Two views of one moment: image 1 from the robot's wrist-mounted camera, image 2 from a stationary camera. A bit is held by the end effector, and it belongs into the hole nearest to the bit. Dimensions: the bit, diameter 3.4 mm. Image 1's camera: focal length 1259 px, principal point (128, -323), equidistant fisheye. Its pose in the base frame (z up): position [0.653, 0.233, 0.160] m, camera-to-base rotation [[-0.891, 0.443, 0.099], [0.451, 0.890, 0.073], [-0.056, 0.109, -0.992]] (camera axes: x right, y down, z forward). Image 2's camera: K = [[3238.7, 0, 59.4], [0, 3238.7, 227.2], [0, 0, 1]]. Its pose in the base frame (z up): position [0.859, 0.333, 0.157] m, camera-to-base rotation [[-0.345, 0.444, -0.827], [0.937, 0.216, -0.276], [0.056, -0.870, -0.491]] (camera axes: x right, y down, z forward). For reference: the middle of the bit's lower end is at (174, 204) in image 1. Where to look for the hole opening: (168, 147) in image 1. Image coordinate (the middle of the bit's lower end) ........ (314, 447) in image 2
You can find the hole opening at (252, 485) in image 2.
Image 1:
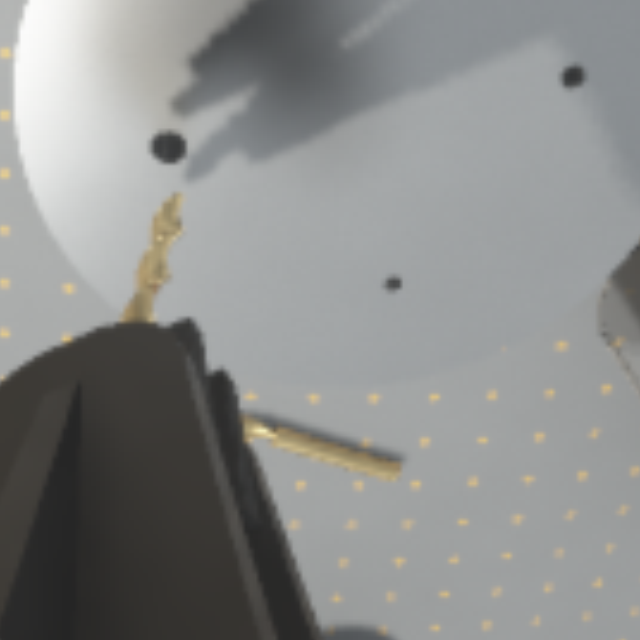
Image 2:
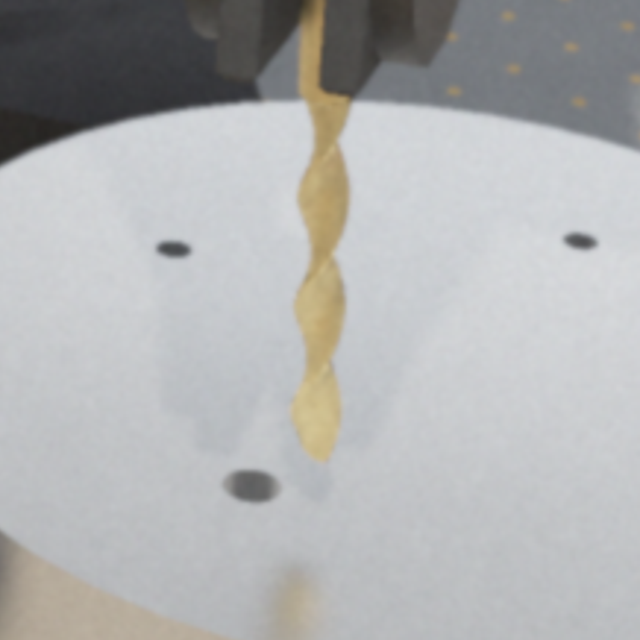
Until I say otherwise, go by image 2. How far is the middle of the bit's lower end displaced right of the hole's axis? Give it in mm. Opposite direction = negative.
3.8
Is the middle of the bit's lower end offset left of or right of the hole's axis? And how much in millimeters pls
3.8 mm right
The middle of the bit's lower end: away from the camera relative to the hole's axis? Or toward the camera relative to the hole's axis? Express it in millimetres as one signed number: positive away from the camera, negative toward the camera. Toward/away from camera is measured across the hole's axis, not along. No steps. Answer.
-2.2
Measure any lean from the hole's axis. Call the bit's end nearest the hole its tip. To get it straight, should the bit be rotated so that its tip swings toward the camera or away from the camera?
Toward the camera
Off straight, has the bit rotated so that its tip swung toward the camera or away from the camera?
Away from the camera
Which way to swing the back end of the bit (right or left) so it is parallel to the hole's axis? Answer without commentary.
Right
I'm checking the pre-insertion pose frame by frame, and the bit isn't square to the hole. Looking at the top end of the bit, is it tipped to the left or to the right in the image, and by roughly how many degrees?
To the left, about 3°
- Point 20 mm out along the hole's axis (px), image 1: (162, 243)
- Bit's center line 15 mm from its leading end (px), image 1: (150, 283)
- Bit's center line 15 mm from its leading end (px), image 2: (321, 261)
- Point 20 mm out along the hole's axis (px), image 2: (279, 224)
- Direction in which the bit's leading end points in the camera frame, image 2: [0.02, 0.81, 0.58]
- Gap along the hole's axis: 5.0 mm
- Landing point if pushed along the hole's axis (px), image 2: (307, 510)
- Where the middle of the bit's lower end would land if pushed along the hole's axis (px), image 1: (175, 181)
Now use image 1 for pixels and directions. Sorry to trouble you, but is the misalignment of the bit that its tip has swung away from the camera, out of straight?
No
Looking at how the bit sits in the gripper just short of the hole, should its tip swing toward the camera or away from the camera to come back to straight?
Its tip should swing 2° away from the camera.
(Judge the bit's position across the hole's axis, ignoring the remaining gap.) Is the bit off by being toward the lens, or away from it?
Away from the lens, 4.3 mm.
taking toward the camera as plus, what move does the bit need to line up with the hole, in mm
+4.3 mm
